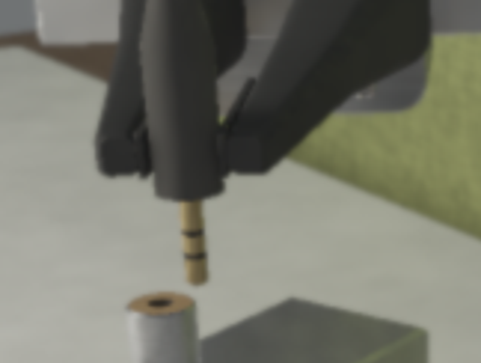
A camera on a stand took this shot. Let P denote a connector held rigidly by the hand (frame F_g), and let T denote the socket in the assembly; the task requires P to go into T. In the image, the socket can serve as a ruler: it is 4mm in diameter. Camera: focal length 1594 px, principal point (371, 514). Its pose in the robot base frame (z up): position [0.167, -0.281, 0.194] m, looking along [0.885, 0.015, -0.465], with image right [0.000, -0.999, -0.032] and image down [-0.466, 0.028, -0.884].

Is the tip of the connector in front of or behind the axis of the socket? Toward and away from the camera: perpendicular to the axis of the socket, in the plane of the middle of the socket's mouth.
Behind
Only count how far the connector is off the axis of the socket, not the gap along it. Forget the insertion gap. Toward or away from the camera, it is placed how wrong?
Too far away from the camera
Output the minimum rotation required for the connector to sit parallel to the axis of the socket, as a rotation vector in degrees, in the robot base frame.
[0, 0, 0]
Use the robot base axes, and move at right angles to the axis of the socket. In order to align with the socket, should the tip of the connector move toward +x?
No
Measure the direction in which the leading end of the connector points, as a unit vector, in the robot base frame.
[0.00, 0.00, -1.00]
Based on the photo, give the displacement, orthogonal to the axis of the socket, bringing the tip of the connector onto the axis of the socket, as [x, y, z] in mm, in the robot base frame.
[-3.8, 5.3, 0.0]
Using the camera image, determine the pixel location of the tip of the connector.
(197, 283)
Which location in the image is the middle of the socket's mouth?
(160, 303)
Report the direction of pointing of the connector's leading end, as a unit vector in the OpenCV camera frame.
[0.03, 0.88, 0.47]
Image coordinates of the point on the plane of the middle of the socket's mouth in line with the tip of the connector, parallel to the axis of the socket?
(198, 293)
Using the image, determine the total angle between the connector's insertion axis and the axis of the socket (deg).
0
